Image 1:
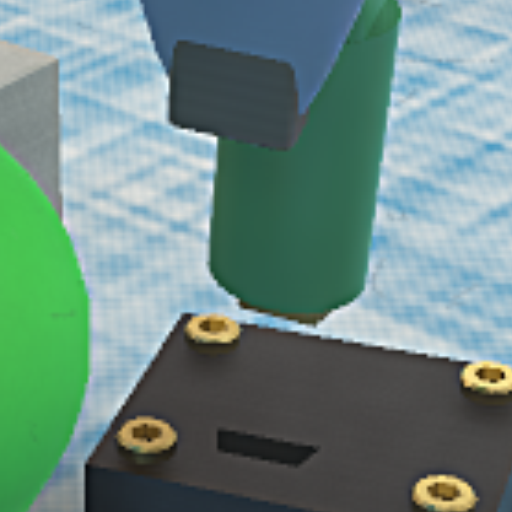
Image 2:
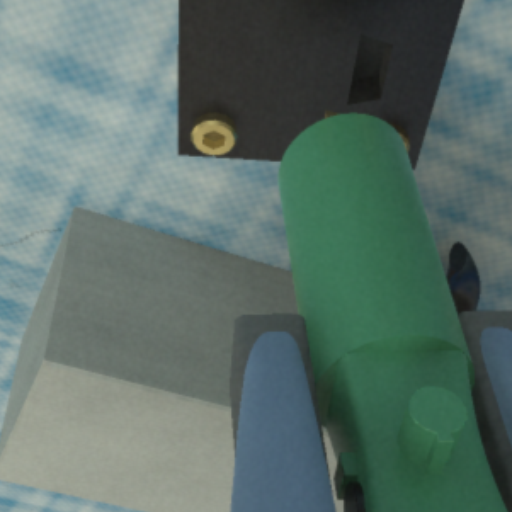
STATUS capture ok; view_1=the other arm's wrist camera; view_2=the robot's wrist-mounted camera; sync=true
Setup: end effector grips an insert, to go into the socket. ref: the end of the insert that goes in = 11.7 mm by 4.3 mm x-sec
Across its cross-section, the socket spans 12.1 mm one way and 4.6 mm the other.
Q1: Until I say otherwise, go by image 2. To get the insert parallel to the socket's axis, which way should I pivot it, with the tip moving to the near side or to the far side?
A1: Near side

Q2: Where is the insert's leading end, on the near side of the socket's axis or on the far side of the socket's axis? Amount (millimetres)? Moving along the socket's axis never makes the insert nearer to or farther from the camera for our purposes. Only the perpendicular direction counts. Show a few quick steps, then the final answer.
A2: Image 2: tip at (336, 146), socket at (370, 71)
Image 1: tip at (282, 307), socket at (263, 448)
Let g be the gap along the axis, d the offset away from image 2's camera, and s the offset to the right in image 2
s ≈ -4.9 mm
In image 2 it looks 8.6 mm out along the axis: 0.63 g + 0.78 d + 0.02 s = 8.6
In image 1 it looks 15.8 mm out along the axis: 0.84 g + 0.04 d - 0.55 s = 15.8
Solving: g = 15.7 mm, d = -1.5 mm
Answer: 1.5 mm to the near side

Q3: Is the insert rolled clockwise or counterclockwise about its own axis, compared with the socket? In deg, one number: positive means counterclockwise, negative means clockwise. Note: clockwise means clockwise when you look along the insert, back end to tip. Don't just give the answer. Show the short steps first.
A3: Across its tip, its midline runs from (320, 146) to (352, 146)
Matched to the socket, that would run from (320, 146) to (352, 146)
So it's rolled about 0°
Answer: 0

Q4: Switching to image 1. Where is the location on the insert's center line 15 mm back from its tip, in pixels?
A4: (293, 197)

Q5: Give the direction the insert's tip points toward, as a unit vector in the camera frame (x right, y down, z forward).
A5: [0.02, 0.85, 0.53]

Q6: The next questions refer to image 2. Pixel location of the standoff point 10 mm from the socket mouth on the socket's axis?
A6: (373, 120)

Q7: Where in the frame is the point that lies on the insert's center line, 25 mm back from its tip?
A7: (368, 287)

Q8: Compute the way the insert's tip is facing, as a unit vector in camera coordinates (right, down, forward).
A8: [-0.05, -0.75, 0.66]

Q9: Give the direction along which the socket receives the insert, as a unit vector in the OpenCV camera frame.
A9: [0.06, -0.81, 0.59]

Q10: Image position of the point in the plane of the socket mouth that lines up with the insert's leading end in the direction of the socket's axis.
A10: (333, 66)

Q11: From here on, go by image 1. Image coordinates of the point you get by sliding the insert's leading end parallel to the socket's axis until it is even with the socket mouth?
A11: (279, 426)
